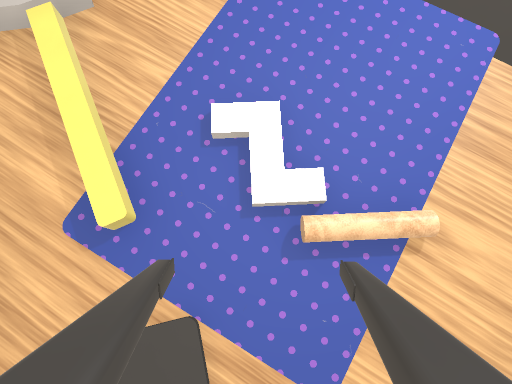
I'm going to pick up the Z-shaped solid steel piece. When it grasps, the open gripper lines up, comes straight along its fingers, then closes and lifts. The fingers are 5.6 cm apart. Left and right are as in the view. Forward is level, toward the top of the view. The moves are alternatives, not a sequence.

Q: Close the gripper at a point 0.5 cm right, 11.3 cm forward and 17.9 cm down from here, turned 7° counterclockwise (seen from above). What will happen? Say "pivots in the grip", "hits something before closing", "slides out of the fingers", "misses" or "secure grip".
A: hits something before closing

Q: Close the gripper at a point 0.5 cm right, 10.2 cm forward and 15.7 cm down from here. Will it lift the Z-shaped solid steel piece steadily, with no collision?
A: Yes.

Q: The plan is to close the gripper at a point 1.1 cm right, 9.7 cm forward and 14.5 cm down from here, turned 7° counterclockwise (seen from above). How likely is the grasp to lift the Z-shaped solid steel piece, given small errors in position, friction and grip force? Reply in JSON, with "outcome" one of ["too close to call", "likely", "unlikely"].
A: {"outcome": "unlikely"}

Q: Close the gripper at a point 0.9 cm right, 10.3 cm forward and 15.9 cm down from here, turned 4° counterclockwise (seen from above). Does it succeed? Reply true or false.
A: true

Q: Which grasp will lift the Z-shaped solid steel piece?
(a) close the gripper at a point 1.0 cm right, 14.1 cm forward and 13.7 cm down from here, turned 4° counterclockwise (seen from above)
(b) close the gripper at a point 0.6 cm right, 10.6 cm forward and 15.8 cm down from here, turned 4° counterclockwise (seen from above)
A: (b)

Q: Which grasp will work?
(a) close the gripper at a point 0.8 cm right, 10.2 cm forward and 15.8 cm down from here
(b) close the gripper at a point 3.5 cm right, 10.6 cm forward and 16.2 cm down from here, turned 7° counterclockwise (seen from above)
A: (a)

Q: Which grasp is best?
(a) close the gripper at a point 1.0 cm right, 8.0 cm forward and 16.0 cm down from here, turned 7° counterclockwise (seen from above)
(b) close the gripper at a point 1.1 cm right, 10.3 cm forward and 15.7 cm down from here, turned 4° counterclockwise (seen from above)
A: (b)
